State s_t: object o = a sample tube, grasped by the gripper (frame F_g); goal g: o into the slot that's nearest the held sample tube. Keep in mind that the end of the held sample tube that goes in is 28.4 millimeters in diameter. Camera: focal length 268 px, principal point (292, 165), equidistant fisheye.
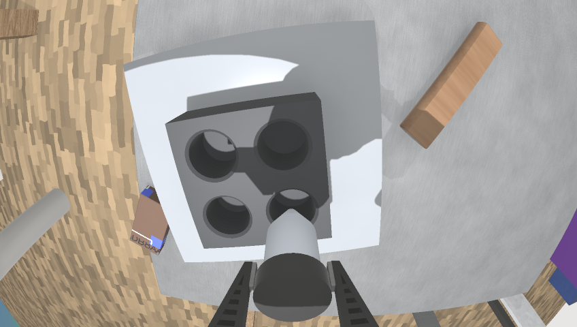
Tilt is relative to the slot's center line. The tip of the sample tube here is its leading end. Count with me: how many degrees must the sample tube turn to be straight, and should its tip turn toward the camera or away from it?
2 degrees, toward the camera.
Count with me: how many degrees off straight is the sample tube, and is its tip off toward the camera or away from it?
2 degrees, away from the camera.
